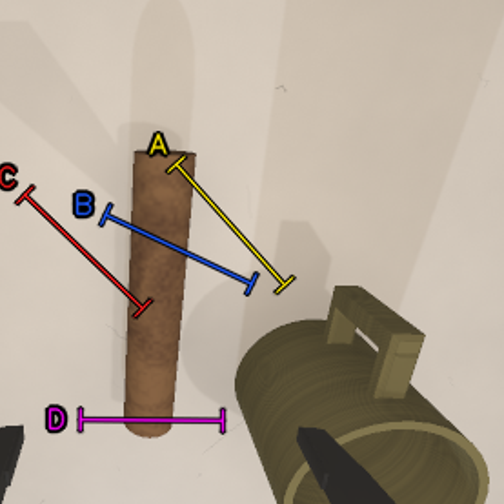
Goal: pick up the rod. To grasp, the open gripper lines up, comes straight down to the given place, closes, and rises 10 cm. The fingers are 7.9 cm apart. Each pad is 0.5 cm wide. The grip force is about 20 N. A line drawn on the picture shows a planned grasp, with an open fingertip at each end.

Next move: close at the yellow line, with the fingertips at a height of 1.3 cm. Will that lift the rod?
No
